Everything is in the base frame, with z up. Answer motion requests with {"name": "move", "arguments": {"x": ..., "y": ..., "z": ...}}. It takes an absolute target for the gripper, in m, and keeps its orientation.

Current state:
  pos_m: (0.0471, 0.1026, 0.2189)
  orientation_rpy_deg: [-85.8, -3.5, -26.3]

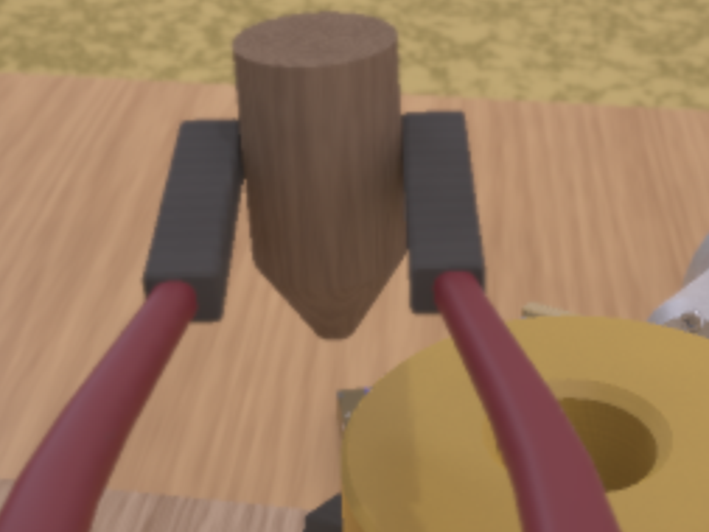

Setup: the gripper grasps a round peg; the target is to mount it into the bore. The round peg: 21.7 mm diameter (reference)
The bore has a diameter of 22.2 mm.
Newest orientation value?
[-85.8, -3.5, -26.3]
